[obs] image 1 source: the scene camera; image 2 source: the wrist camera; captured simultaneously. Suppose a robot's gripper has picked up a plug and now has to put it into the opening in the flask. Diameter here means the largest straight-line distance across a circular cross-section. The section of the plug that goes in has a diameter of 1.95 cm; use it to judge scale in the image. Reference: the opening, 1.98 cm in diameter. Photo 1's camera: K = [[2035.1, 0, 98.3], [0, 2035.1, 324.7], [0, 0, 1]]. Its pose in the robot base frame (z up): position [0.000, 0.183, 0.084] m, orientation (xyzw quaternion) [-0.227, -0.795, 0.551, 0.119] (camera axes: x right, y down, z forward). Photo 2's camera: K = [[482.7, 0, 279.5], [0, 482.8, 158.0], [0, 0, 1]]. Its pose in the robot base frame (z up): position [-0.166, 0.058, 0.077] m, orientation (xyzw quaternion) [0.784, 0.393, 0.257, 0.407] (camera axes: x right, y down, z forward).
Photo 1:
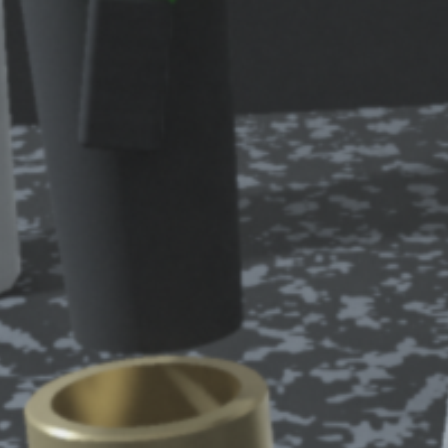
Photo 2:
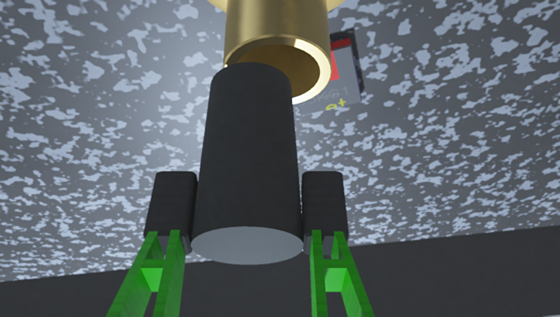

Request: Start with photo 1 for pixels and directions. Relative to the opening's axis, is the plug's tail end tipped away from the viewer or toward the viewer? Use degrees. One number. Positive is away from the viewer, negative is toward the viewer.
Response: 0
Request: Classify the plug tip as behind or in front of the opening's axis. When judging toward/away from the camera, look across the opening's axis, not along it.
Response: behind
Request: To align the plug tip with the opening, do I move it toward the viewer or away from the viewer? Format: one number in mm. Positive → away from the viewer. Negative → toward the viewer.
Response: -5.7
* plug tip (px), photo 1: (158, 327)
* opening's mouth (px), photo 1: (145, 393)
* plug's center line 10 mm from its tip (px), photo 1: (148, 234)
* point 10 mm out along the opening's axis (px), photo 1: (135, 300)
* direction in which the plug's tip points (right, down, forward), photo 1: [0.11, 0.95, 0.29]
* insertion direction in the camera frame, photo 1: [0.10, 0.95, 0.29]
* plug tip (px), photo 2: (251, 88)
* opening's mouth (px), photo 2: (277, 74)
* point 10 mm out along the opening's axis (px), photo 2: (277, 110)
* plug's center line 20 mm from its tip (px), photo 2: (249, 168)
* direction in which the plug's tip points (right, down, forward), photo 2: [-0.01, -0.87, 0.49]
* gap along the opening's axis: 5.3 mm
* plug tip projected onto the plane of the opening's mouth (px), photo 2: (251, 70)
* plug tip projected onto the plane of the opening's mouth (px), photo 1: (163, 374)
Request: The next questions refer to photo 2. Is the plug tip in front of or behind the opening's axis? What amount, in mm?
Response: in front, 1.3 mm
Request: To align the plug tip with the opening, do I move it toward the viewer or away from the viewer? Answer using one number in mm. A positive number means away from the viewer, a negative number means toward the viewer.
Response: 1.3
